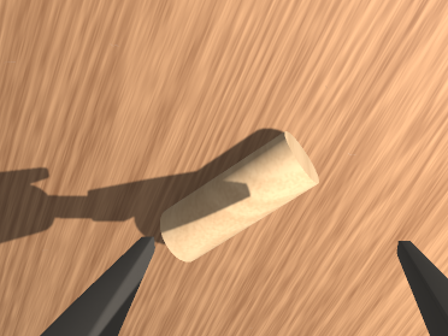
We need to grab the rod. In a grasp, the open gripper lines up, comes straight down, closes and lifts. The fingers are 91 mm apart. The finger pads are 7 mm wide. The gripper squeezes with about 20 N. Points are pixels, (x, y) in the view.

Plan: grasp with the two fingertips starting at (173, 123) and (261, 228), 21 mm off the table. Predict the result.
It's held firmly, and lifts cleanly.
